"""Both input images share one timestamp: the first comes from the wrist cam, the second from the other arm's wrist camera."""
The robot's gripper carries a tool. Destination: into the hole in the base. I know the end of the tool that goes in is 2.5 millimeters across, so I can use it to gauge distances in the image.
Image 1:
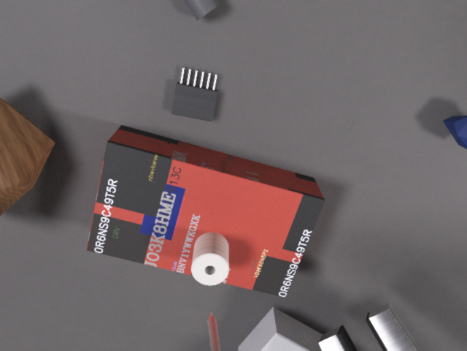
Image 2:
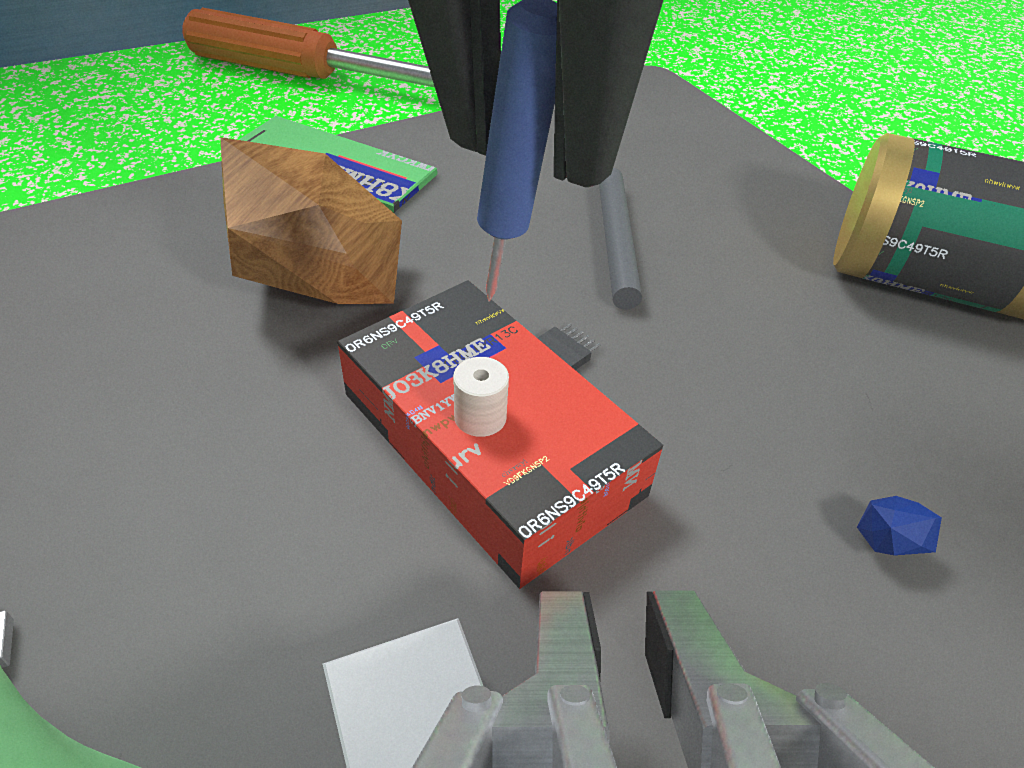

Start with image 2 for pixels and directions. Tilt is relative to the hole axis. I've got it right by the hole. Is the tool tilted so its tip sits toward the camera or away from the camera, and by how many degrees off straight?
Tip away from the camera, 4°
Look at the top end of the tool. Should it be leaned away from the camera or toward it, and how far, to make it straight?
Away from the camera, 4 degrees
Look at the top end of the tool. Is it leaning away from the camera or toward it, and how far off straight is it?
Toward the camera, 4 degrees
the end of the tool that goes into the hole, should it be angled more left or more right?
right
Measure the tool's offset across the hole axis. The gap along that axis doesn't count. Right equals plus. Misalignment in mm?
1.4 mm
